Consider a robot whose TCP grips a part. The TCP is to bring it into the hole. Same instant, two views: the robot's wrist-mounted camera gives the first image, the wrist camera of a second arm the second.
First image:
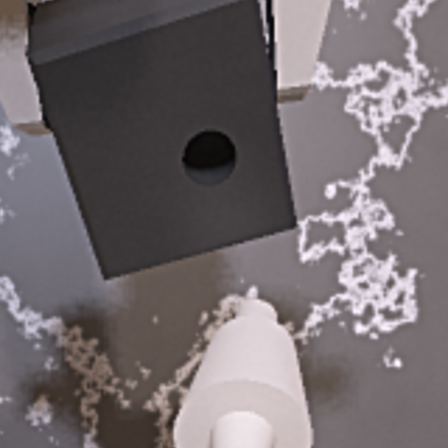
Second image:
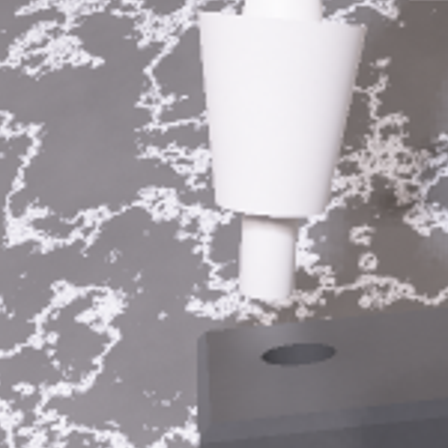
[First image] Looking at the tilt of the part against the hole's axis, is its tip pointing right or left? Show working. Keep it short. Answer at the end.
Tip at [255, 318]
30 mm back along its center line: [243, 428]
If it were straight, that would be at [275, 429]
The difference has a component of 31.6 px left
At about 7.06 px/mm, that's 31.6 / 7.06 = 4.5 mm
Its back end leans asin(4.5 / 30) = 9° that way, so its tip points right
Answer: right

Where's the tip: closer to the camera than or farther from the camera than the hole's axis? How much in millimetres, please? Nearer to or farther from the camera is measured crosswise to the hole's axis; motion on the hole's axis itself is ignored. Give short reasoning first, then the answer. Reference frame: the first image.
The first image: tip at [255, 318], hole at [209, 158]
The second image: tip at [266, 293], hole at [298, 353]
Let g be the gap along the axis, d the offset away from the first image's camera, and s the offset to the right in the first image
s ≈ 3.0 mm
In the first image it looks 24.6 mm out along the axis: 0.38 g + 0.93 d - 0.02 s = 24.6
In the second image it looks 8.1 mm out along the axis: 0.96 g + 0.28 d - 0.01 s = 8.1
Solving: g = 0.8 mm, d = 26.2 mm
Answer: farther, 26.2 mm

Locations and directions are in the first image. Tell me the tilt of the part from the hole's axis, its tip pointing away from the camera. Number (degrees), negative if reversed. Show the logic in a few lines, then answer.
Tip at [255, 318]
30 mm back along its center line: [243, 428]
If it were straight, that would be at [275, 429]
The difference has a component of 5.7 px closer to the camera
At about 5.65 px/mm, that's 5.7 / 5.65 = 1.0 mm
Its back end leans asin(1.0 / 30) = 2° that way, so its tip points farther from the camera
Answer: 2

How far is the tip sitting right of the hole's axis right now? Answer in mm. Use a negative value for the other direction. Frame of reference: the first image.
3.0
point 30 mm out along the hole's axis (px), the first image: [224, 260]
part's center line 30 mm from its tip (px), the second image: [281, 42]
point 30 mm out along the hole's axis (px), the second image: [273, 43]
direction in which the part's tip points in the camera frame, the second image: [-0.08, 0.91, 0.40]
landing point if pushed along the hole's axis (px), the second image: [266, 298]
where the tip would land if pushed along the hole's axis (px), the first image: [255, 316]
